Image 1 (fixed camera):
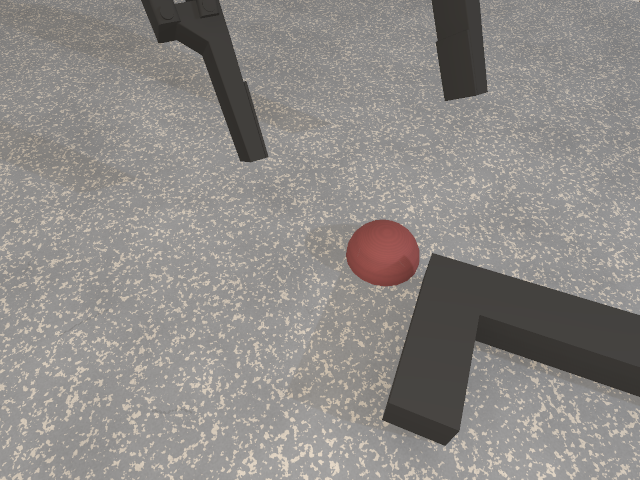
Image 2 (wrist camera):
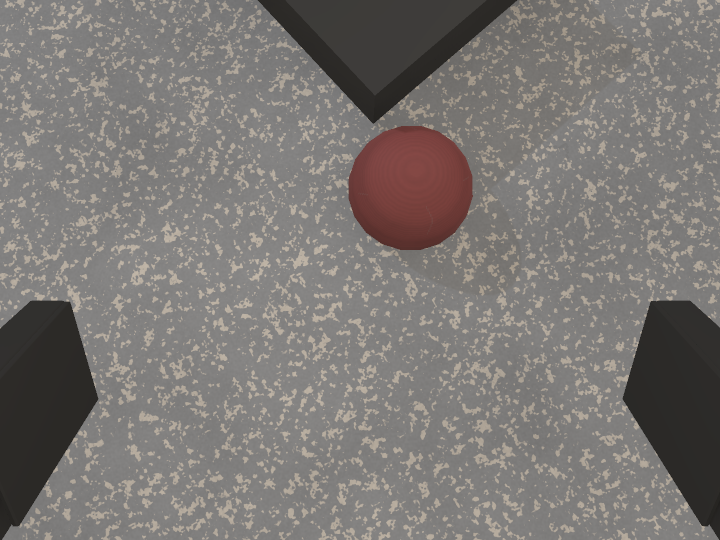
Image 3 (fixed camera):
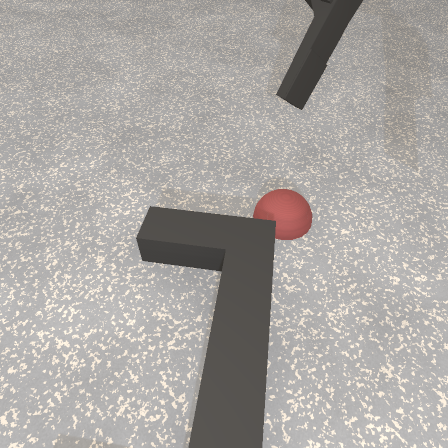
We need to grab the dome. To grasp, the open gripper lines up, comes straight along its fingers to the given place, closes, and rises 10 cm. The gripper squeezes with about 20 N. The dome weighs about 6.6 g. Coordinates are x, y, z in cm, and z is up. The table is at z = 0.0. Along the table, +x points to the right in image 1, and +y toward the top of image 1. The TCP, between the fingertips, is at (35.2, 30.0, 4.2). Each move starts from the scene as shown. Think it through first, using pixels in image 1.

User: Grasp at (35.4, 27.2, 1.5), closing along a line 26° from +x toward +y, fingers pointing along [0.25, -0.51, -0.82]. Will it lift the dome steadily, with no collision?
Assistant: Open fingertips: (266, 246) and (460, 175)
Their height above the table: 1.5 cm
Way in: clear.
Between the pads: nothing. They close 0.5 cm short of it.
Answer: No

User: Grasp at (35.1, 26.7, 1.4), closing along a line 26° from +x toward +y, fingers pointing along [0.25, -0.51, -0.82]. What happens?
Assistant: Open fingertips: (257, 256) and (456, 183)
Their height above the table: 1.4 cm
Way in: clear.
Between the pads: nothing. They close 0.3 cm short of it.
Answer: The fingers miss it, and close on air.
